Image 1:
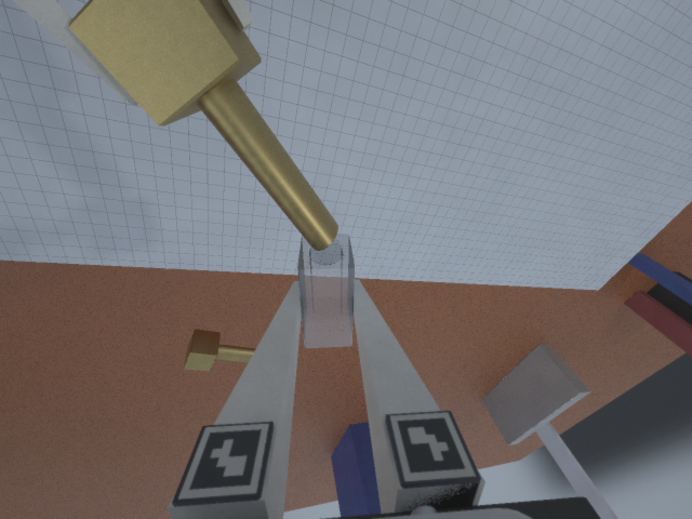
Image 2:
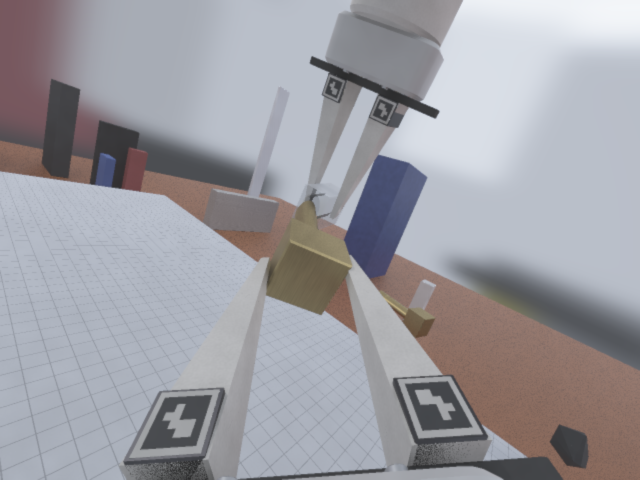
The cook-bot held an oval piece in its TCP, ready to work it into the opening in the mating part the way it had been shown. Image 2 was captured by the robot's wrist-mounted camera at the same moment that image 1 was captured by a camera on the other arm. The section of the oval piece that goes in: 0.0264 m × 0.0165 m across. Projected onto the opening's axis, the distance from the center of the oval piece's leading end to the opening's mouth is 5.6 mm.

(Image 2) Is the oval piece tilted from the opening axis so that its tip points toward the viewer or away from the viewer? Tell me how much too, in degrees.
away, 27°
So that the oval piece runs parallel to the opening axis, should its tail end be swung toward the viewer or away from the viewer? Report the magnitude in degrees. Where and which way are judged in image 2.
away, 27°
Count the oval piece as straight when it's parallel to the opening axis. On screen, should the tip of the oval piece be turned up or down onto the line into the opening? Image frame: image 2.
down
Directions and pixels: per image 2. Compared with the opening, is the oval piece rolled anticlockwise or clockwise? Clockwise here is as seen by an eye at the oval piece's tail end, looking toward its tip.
clockwise
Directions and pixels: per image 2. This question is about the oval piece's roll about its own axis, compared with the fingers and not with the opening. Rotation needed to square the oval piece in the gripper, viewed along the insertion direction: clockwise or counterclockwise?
Counterclockwise
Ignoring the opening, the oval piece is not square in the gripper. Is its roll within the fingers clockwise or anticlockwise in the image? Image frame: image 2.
Clockwise
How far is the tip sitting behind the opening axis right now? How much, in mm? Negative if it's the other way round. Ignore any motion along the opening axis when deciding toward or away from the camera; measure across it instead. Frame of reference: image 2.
3
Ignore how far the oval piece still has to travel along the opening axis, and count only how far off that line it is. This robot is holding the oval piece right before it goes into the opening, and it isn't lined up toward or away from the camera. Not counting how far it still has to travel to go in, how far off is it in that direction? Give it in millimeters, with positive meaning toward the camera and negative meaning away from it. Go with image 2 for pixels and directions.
-3 mm
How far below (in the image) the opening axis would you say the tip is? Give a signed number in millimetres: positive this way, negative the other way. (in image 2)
4
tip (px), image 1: (325, 235)
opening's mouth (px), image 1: (325, 249)
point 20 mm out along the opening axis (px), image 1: (324, 212)
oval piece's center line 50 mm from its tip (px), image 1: (260, 150)
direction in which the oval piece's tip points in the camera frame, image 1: [0.52, 0.69, 0.50]
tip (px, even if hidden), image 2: (304, 213)
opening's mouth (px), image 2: (309, 208)
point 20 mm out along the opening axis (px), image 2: (298, 210)
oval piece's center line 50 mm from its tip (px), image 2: (305, 236)
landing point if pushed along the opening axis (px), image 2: (307, 212)
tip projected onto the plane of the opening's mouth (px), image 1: (325, 245)
